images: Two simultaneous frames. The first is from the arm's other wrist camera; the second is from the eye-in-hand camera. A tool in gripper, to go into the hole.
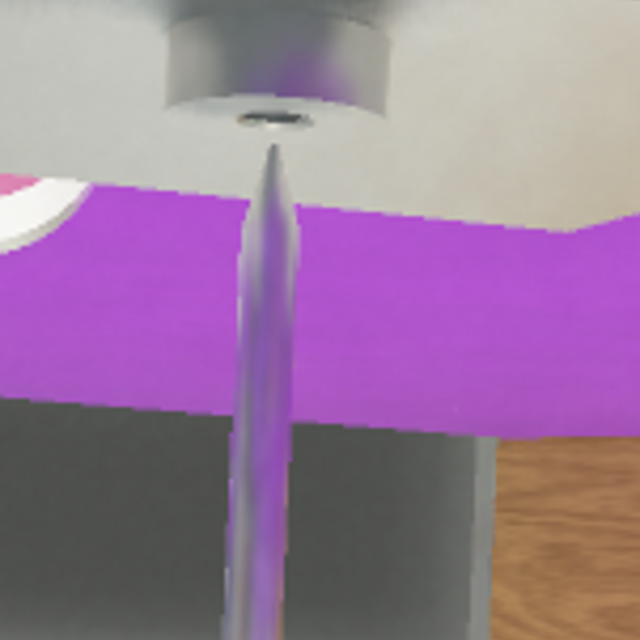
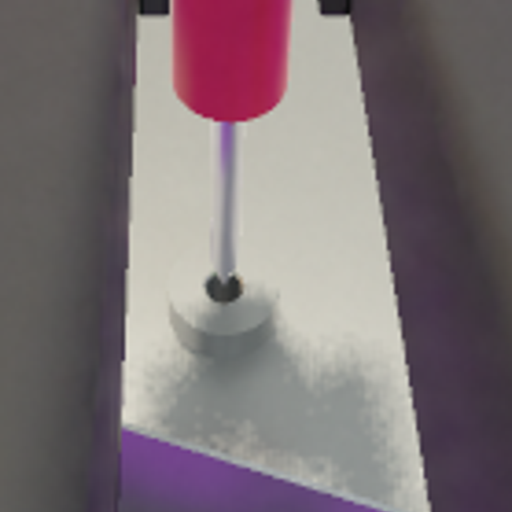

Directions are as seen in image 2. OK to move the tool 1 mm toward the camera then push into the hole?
No. That move goes the wrong way. Move the tool 1 mm away from the camera. Then push it straight in.
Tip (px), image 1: x=274, y=144
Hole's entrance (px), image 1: x=275, y=121
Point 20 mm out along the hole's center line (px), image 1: x=259, y=472
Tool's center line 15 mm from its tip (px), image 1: x=262, y=409
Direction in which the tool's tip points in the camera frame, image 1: [0.05, -1.00, 0.03]
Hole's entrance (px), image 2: x=223, y=285
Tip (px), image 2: x=224, y=283
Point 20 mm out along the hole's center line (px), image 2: x=226, y=176
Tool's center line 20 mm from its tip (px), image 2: x=227, y=173
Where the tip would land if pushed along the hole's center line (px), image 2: x=223, y=291
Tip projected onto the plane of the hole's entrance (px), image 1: x=275, y=118
